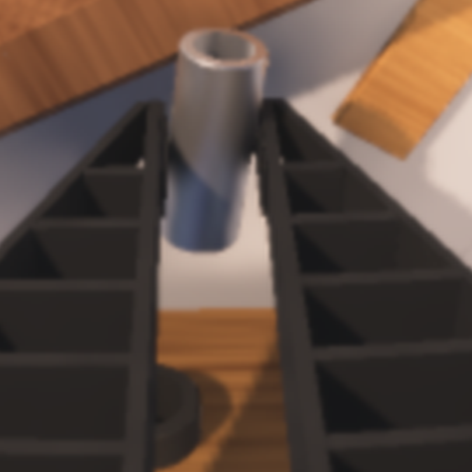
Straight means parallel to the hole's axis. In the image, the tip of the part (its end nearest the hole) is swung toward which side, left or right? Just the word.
left
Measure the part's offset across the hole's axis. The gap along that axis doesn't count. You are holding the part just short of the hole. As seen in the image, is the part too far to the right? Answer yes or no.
Yes
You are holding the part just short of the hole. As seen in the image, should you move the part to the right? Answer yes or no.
No
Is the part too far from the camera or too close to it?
Too far from the camera, by 6.8 mm.
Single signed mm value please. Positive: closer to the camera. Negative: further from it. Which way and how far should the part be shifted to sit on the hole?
6.8
